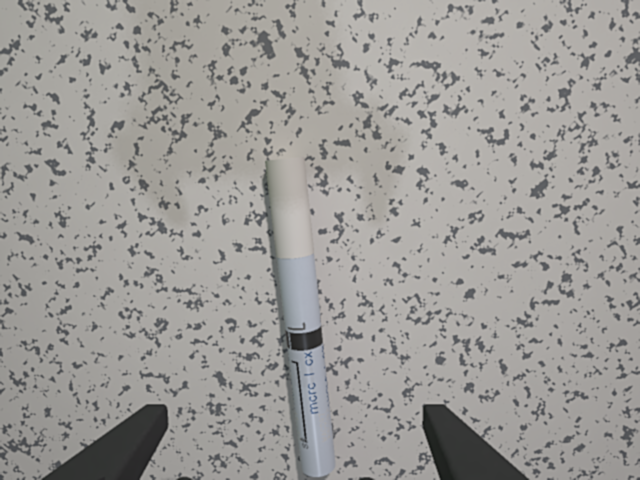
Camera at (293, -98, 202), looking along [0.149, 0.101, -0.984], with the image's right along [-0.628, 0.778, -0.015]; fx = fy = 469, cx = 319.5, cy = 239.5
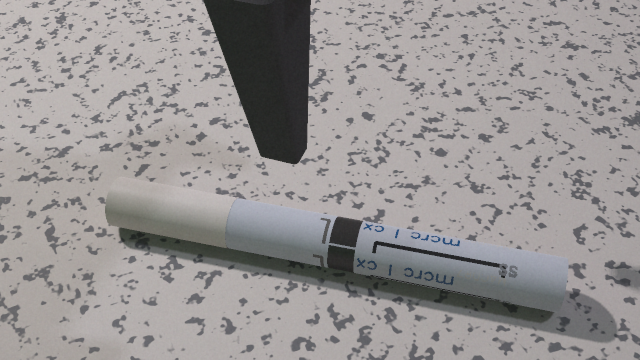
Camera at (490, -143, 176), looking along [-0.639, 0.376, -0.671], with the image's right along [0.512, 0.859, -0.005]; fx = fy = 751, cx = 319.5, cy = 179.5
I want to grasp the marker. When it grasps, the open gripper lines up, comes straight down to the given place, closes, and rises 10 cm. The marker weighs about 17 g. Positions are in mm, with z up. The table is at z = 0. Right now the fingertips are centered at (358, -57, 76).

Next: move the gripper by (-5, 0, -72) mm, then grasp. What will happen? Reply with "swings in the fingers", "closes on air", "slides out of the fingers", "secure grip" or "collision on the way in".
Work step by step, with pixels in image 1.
Open fingertips: (227, 319) and (395, 319)
Their height above the table: 4 mm
Way in: clear.
The fingers overlap it by 12 mm from their tips.
Width at the pads: 15 mm
Once gripped, the pads press on it head-on.
Weight: about 17 g
Center of mass: (302, 320), 1 mm horizontally from the middle of where it's gripped
The pads can hold that.
Answer: secure grip
